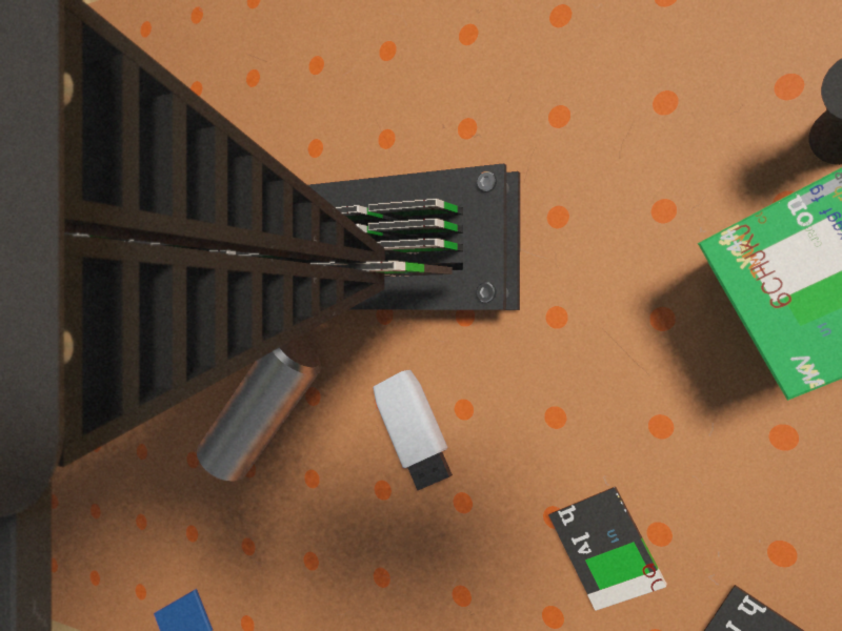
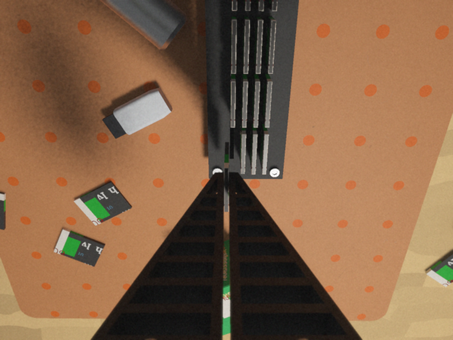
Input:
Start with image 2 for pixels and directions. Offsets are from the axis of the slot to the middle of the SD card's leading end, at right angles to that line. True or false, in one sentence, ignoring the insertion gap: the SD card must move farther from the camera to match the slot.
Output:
False, it must not move farther from the camera.
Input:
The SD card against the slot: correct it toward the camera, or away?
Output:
toward the camera
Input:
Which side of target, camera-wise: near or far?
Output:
Far.
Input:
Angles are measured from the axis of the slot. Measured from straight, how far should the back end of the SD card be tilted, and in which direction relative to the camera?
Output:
2°, away from the camera
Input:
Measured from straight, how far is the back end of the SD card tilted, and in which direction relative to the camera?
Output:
2°, toward the camera
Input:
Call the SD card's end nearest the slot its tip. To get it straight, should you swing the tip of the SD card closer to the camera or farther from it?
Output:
closer
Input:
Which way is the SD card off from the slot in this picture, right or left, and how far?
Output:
Left, 3.0 mm
